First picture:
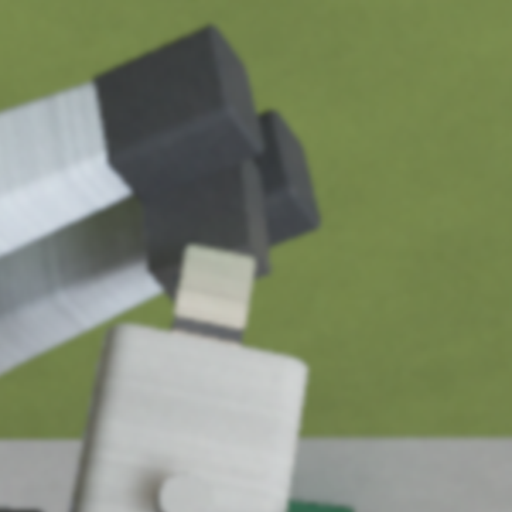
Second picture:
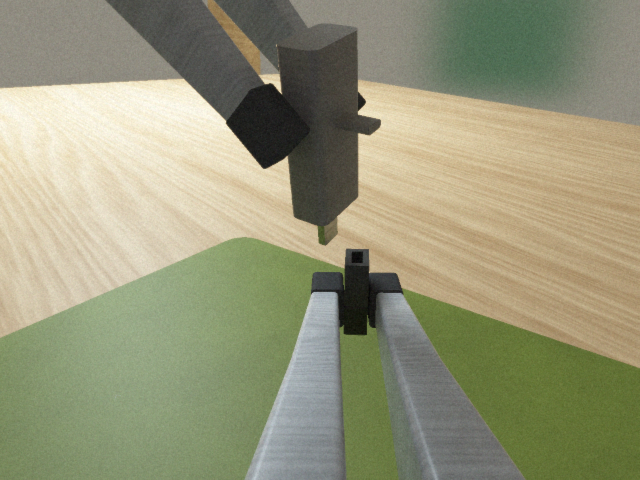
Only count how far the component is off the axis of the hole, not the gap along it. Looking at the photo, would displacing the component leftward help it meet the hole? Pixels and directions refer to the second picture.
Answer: No

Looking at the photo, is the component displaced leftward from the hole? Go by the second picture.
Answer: Yes

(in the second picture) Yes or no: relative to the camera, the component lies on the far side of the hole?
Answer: Yes

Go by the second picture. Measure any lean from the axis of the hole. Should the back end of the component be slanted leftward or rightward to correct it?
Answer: It should be slanted rightward.

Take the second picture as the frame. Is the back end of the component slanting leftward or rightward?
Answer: It slants leftward.

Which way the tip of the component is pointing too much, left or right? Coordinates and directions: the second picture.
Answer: It points too much to the right.

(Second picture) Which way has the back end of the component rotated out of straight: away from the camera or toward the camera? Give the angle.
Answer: Toward the camera, 14°

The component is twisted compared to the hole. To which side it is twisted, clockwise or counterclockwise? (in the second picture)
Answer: Clockwise

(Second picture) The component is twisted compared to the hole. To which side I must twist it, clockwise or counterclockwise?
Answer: Counterclockwise
